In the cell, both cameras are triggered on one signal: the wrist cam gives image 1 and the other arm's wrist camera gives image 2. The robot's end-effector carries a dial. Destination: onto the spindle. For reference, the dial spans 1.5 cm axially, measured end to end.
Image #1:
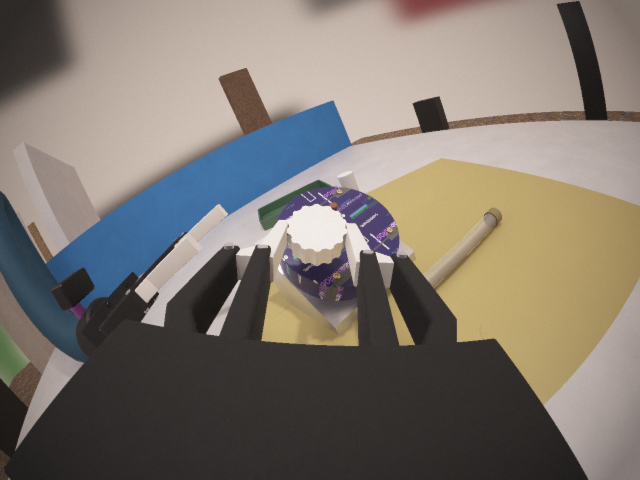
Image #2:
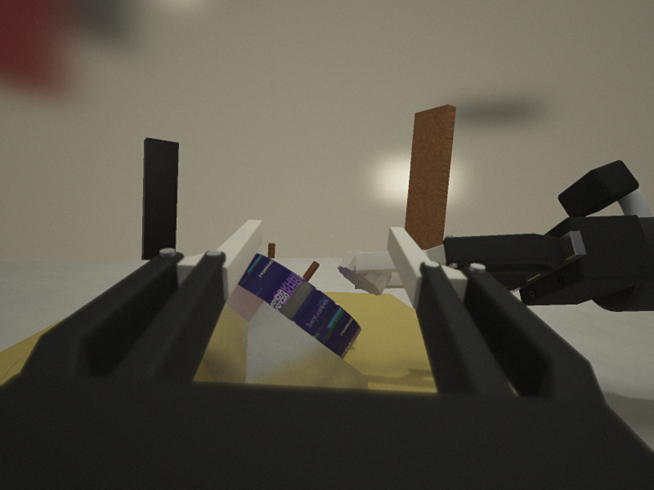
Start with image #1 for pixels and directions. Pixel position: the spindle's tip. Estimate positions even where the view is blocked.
(333, 204)
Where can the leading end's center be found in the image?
(316, 241)
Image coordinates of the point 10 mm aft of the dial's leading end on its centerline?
(316, 231)
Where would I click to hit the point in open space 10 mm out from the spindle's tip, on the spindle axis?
(334, 194)
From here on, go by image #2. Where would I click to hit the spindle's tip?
(316, 262)
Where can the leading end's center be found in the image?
(358, 281)
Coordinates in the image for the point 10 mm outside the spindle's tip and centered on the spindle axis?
(324, 252)
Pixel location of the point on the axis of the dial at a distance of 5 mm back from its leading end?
(362, 275)
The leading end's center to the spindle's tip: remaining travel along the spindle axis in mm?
2.5 mm
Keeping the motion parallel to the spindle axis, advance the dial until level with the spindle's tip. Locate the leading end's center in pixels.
(356, 284)
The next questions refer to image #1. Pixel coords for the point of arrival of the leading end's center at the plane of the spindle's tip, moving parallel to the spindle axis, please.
(316, 243)
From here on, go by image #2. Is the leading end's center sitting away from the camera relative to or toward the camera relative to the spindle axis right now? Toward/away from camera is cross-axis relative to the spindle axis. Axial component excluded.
Toward
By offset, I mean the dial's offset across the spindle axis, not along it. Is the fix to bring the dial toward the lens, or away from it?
Away from the lens, 16.9 mm.
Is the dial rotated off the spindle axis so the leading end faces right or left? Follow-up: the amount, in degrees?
Right, 1°
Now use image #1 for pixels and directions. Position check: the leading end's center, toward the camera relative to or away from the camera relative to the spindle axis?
Toward
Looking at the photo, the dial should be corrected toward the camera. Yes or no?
No
